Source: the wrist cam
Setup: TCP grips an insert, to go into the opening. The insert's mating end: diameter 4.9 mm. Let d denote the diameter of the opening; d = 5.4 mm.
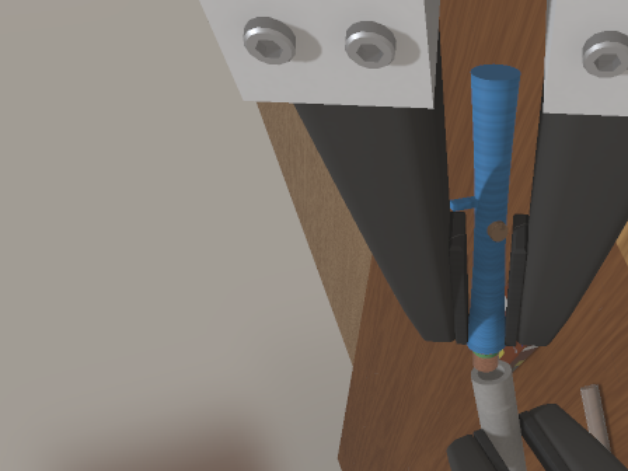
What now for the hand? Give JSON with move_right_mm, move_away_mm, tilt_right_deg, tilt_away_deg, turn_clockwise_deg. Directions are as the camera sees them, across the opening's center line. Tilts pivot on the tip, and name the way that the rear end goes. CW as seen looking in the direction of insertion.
{"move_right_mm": 0.8, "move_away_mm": 1.1, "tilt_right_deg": -10, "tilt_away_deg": 1, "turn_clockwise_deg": 0}
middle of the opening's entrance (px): (491, 372)
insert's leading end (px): (485, 364)
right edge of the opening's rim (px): (504, 369)
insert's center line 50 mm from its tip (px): (494, 91)
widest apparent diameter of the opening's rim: 27 px
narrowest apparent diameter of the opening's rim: 16 px
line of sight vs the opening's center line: 54 deg
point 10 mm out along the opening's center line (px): (483, 329)
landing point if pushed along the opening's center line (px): (487, 376)
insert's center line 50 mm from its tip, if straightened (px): (437, 95)
